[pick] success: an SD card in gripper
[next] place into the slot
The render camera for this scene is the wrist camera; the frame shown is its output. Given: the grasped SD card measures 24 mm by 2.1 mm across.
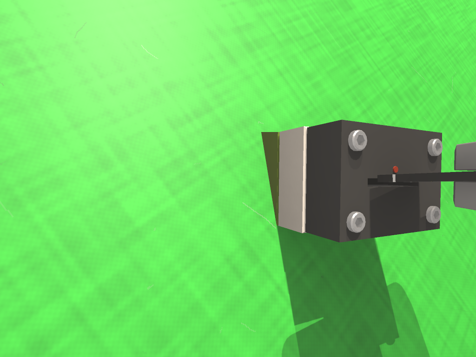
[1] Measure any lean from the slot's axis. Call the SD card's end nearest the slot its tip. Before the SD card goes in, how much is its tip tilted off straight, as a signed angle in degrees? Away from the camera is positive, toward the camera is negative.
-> -5.3°
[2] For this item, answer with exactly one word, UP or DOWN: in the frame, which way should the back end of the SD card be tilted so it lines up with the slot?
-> DOWN
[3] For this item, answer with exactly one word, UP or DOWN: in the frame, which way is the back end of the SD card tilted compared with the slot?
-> UP
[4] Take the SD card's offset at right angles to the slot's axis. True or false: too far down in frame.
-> False
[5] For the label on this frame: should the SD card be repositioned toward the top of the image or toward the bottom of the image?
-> Bottom
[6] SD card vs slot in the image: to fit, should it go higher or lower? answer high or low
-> low
